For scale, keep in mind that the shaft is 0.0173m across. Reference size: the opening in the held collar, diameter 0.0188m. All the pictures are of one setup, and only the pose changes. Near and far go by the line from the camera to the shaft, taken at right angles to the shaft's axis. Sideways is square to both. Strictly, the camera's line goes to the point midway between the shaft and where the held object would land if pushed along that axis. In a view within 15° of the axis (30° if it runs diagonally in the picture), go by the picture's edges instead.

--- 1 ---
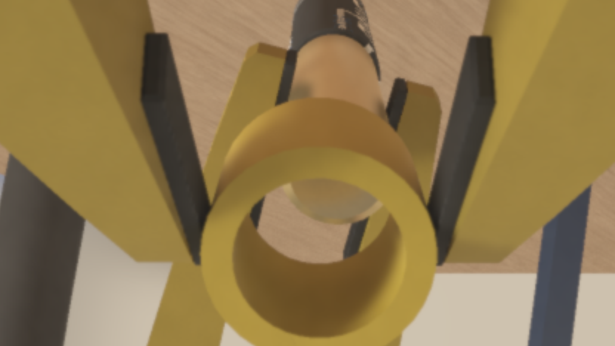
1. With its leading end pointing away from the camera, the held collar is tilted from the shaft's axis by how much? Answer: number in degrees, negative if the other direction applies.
0
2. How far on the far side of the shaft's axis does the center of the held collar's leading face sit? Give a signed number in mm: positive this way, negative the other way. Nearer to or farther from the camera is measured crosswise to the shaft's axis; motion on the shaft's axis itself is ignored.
-2.0
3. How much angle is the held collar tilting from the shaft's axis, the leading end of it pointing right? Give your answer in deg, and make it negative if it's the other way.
0
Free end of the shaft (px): (338, 172)

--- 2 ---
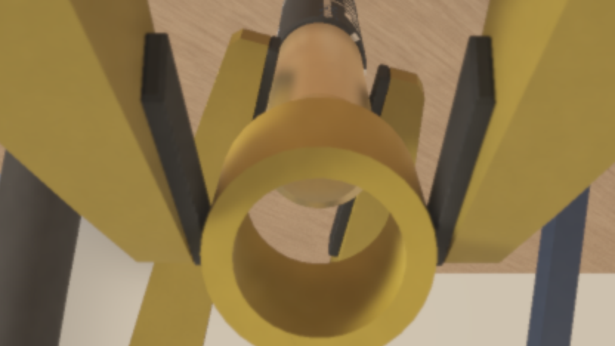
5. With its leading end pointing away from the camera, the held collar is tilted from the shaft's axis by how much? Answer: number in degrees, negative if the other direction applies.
0
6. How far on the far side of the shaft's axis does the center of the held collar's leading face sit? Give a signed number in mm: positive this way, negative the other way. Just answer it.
0.0
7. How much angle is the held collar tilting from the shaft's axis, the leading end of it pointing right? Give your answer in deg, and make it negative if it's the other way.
0
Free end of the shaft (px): (319, 155)

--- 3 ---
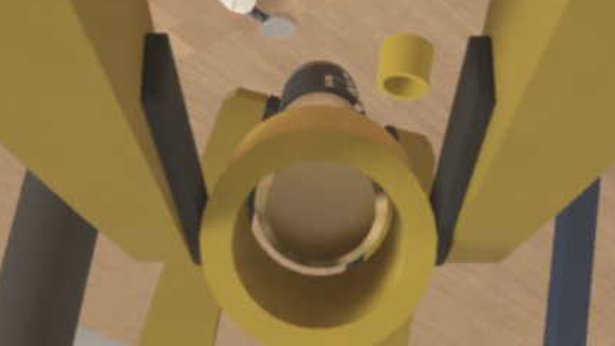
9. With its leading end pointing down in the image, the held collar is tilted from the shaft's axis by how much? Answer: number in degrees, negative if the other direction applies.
0
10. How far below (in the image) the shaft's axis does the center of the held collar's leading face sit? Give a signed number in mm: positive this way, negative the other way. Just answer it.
-0.4
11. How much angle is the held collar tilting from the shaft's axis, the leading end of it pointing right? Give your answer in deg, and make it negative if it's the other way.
0
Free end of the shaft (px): (321, 207)

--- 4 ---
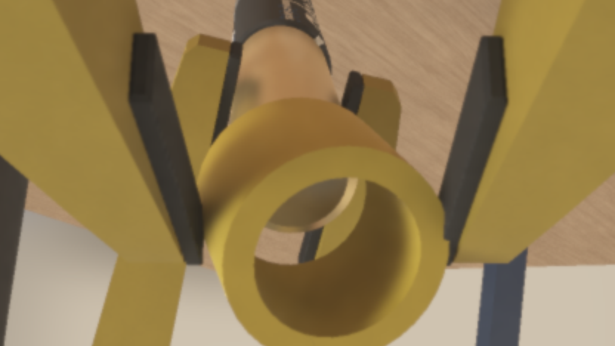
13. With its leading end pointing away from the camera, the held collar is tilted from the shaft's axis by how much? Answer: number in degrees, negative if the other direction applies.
-1
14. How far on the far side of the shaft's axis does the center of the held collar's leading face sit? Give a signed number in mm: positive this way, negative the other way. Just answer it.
+1.8
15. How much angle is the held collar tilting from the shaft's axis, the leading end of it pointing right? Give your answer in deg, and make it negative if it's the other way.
-11
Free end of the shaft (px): (293, 175)

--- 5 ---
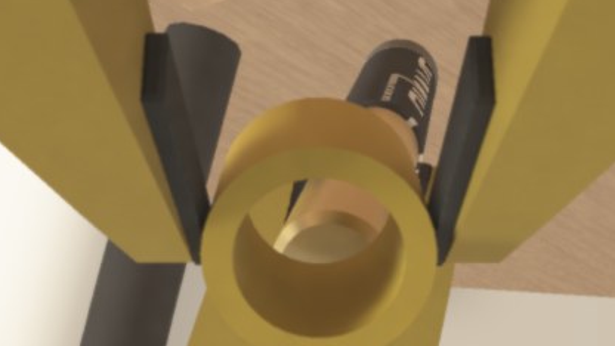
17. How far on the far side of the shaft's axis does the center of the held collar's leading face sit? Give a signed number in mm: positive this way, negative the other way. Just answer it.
-11.5
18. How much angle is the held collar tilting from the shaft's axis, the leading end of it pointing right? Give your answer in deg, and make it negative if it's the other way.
-8
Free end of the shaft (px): (330, 272)

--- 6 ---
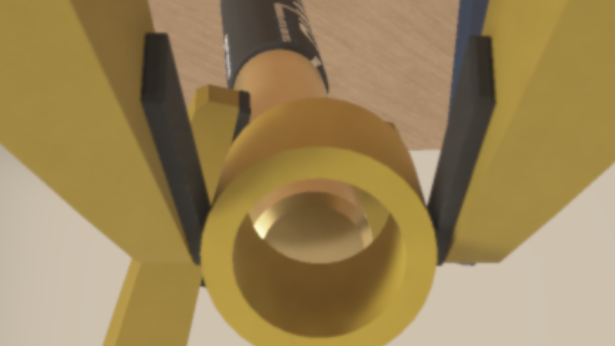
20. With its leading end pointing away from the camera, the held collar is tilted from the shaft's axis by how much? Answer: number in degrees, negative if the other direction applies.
+8
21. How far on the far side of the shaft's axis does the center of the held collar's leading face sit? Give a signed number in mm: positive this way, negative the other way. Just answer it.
-10.1
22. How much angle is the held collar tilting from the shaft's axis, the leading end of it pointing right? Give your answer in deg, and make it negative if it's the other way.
+5
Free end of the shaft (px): (312, 252)

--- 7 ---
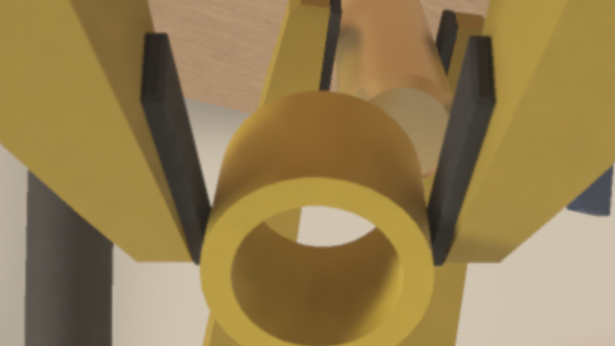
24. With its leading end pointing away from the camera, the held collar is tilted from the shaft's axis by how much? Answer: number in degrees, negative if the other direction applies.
-2
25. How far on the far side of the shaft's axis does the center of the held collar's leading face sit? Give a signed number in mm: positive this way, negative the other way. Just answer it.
-3.1
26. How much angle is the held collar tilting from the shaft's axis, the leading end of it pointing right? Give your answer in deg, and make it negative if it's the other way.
+3
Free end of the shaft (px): (401, 135)

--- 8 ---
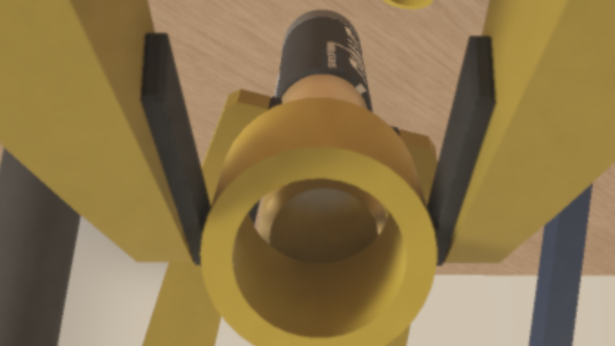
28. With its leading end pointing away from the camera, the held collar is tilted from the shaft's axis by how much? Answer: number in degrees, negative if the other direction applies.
0
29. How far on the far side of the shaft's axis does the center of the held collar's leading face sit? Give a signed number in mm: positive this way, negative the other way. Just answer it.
-6.2
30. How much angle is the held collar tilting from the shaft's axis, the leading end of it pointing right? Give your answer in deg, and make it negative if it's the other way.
0
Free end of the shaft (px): (324, 240)
